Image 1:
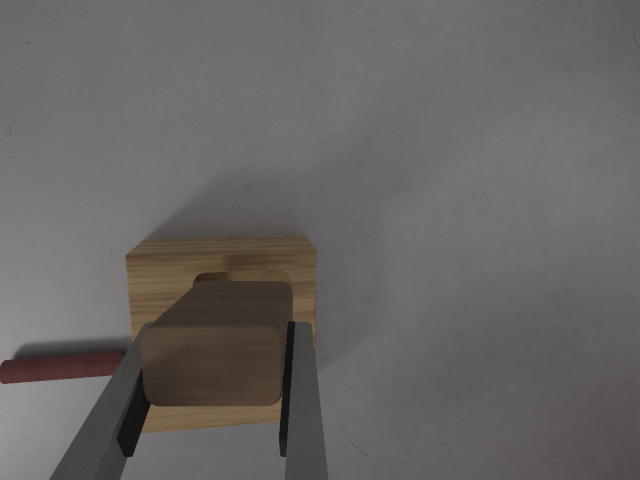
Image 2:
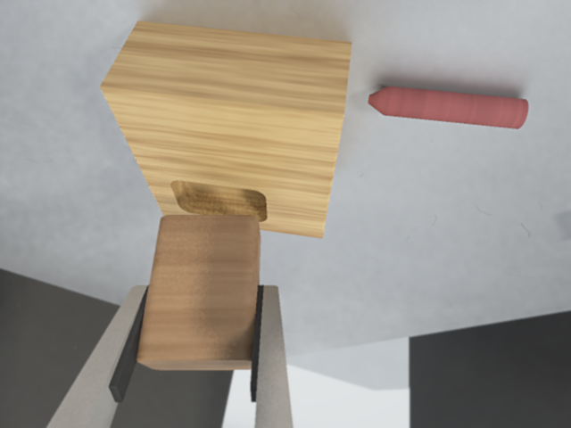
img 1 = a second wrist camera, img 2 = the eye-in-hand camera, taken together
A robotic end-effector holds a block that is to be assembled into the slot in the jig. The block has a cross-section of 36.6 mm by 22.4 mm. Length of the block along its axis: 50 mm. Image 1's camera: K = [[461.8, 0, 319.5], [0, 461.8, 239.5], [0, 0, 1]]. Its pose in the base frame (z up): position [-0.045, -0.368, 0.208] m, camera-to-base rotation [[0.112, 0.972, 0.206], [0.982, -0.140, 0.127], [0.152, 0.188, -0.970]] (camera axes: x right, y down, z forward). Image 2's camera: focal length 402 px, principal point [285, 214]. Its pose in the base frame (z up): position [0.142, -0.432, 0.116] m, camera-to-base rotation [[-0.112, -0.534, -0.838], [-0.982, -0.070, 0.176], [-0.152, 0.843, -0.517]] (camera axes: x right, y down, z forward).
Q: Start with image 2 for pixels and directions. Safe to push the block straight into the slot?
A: No. Swing the block's tail end 9.2° to the left, pivoting on its leading end. Then slide it straight in.
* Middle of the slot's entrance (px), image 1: [243, 300]
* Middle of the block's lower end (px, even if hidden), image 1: [243, 310]
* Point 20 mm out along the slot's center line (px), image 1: [242, 318]
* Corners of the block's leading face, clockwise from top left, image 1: [193, 281], [291, 281], [292, 338], [196, 338]
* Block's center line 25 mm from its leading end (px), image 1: [230, 333]
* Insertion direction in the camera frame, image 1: [-0.15, -0.19, 0.97]
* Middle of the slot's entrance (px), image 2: [220, 202]
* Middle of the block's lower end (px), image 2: [212, 228]
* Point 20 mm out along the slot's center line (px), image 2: [207, 246]
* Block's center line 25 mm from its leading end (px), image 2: [206, 290]
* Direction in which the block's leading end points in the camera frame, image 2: [0.00, -0.88, 0.48]
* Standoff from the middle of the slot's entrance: 12 mm
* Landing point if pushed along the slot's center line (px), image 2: [220, 202]
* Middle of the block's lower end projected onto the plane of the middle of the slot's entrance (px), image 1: [243, 300]
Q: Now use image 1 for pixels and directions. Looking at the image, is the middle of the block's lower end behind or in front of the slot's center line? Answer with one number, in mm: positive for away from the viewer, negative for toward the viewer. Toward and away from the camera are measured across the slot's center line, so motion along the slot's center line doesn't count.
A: 0
